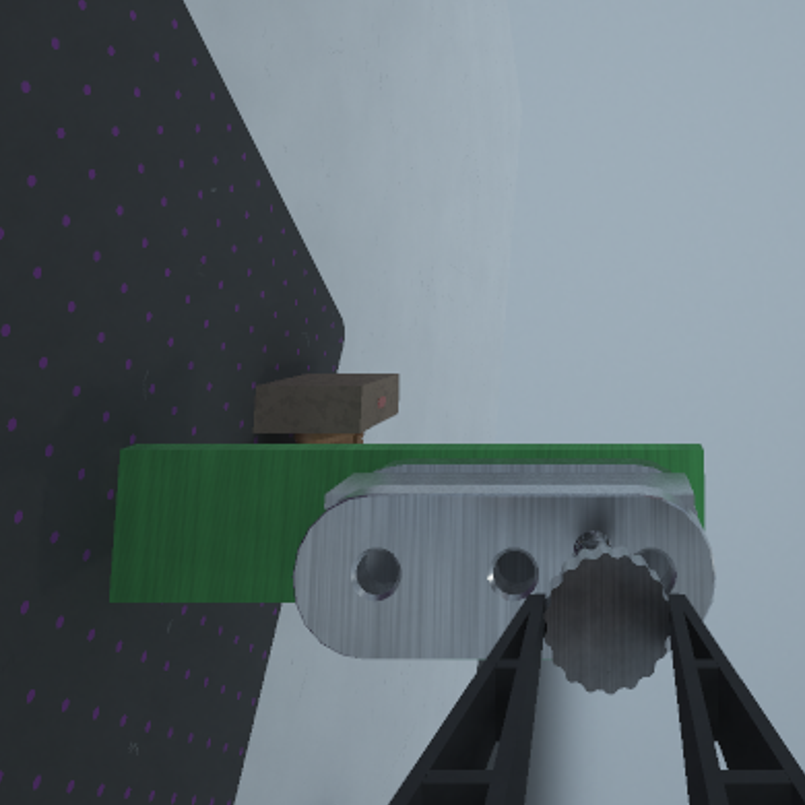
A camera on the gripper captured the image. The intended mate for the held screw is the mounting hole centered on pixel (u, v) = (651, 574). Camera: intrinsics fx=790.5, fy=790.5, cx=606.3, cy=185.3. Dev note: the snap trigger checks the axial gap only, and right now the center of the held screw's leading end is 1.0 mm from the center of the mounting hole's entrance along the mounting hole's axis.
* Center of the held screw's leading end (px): (592, 550)
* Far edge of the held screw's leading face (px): (593, 570)
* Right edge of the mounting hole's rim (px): (672, 573)
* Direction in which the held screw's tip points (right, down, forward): [-0.07, 0.21, 0.98]
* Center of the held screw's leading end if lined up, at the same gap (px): (651, 576)
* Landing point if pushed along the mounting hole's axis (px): (592, 549)
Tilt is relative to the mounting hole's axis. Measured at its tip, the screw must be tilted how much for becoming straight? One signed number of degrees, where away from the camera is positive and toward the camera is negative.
-4.8°
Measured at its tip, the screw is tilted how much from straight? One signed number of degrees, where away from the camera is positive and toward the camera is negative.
+4.8°
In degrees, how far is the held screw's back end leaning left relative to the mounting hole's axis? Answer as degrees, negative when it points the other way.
-4.3
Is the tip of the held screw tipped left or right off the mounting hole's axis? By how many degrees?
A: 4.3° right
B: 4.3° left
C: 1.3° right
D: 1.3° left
B
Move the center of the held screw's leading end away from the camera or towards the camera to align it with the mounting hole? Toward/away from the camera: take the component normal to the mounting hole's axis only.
Away
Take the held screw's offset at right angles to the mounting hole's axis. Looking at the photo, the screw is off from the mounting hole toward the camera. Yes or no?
Yes
